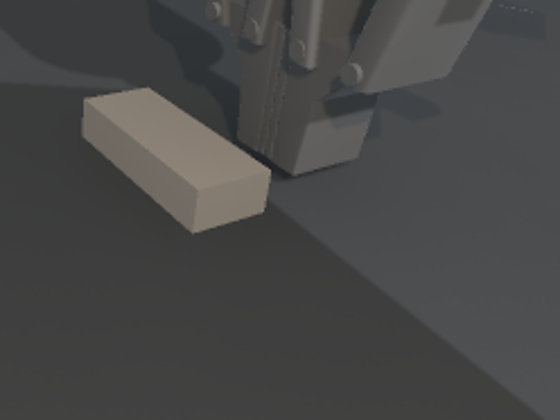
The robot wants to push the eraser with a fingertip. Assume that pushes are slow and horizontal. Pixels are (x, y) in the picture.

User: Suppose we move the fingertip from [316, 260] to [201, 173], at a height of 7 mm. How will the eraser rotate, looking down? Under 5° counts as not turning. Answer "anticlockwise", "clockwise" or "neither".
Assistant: neither
